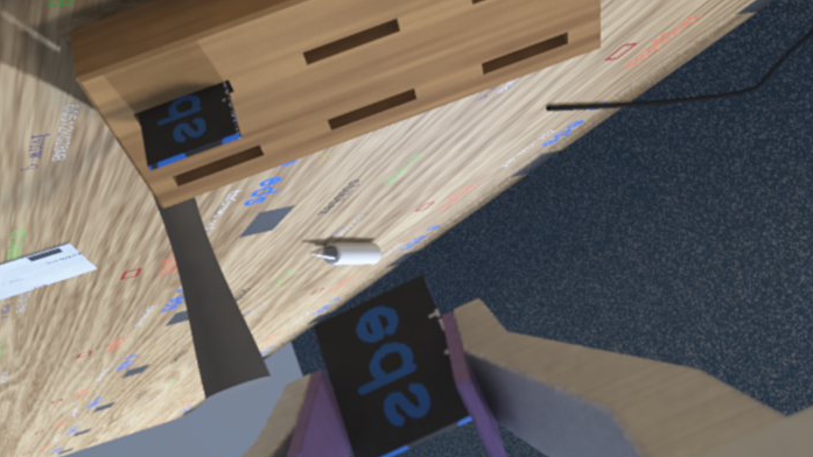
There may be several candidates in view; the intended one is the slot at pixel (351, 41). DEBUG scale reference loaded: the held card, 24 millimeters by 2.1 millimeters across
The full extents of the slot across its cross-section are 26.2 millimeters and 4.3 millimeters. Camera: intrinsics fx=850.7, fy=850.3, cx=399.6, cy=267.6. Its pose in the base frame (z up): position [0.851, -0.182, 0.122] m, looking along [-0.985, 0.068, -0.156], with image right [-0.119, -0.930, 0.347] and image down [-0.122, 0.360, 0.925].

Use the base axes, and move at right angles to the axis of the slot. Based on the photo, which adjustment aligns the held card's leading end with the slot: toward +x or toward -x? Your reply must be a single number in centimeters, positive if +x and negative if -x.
-0.5
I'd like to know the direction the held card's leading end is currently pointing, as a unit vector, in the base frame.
[-0.47, 0.06, -0.88]
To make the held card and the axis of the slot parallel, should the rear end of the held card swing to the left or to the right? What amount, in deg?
0.9° left
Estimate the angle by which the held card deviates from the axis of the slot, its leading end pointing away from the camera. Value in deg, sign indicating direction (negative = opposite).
0.0
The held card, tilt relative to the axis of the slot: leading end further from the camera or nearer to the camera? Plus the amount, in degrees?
0.0°
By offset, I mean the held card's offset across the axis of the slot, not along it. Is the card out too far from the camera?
No
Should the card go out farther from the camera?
Yes
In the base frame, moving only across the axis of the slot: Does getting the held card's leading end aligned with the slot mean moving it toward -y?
Yes
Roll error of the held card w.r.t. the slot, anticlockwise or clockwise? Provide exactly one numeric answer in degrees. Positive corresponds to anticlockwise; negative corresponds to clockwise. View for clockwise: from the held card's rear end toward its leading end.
7.0
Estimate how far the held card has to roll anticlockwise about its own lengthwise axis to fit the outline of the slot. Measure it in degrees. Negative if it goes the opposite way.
-7.0
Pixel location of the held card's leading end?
(369, 302)
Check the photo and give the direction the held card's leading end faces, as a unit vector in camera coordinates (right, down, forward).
[-0.31, -0.74, 0.60]
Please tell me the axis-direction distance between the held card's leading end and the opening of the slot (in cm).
8.3
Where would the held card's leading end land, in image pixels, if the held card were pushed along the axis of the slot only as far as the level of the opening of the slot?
(282, 52)
